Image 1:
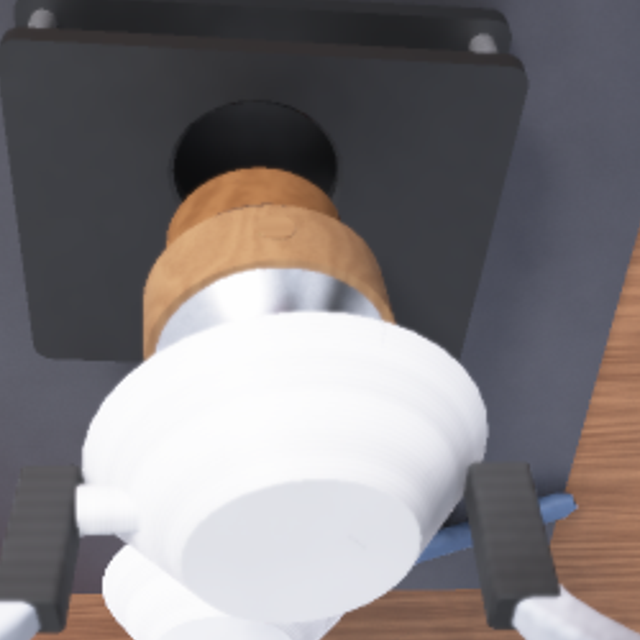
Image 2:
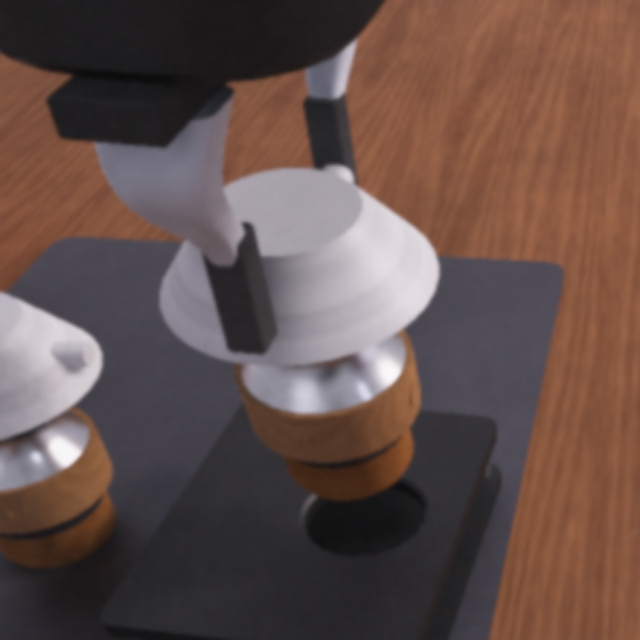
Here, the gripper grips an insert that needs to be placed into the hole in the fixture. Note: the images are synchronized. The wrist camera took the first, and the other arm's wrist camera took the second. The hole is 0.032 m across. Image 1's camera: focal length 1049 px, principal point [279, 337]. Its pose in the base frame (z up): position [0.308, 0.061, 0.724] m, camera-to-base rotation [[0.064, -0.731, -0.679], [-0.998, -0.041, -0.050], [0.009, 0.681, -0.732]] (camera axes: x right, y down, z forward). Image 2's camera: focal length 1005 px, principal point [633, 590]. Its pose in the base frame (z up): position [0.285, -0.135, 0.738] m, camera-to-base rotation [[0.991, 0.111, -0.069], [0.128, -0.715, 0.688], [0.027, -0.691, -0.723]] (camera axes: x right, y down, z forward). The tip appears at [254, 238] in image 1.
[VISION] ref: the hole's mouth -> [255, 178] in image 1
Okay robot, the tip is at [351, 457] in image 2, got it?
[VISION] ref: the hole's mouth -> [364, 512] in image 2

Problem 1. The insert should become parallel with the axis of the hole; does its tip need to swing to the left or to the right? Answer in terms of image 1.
Right

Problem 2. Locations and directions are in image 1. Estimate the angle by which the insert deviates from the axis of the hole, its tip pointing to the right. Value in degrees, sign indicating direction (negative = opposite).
-5.7

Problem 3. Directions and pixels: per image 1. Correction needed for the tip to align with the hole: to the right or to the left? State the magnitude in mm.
0.1 mm right

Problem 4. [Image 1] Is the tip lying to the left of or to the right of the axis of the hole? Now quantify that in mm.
0.1 mm left
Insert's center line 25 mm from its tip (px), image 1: [268, 331]
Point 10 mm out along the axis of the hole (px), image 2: [357, 483]
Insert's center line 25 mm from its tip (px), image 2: [330, 380]
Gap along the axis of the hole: 18.8 mm
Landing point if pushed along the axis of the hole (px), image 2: [363, 512]
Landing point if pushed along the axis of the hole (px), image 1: [255, 178]

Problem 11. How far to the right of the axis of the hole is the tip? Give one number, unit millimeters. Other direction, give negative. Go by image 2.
-0.1
